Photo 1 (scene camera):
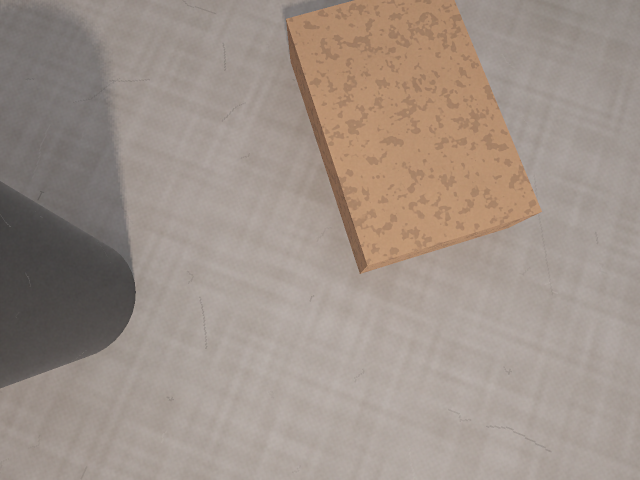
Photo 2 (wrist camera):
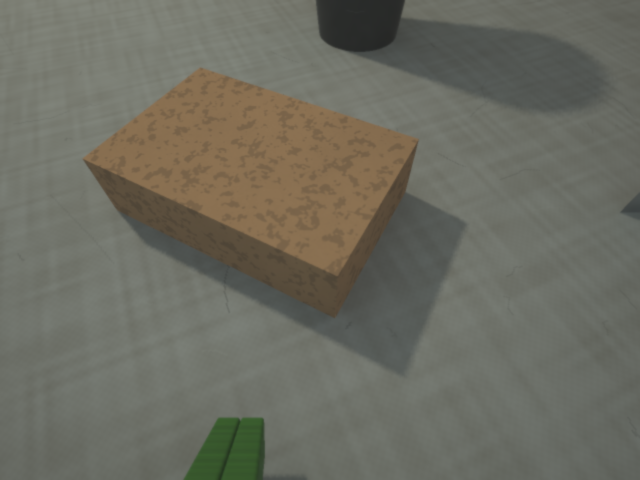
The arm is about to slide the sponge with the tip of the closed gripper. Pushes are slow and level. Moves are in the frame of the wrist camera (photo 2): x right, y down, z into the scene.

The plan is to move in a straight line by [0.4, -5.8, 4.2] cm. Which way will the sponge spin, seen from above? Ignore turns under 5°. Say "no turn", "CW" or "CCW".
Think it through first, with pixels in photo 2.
The push goes from [241, 437] to [274, 226].
In photo 2, it goes mostly up.
The center of mass is at [258, 176]. Projected to the push's height, it's at [259, 181].
The push's line passes right of the center of mass.
Pushing up, right of the center of mass, turns it counterclockwise.
Answer: CCW

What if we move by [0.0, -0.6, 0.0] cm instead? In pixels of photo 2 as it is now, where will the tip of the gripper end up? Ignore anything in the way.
[241, 416]
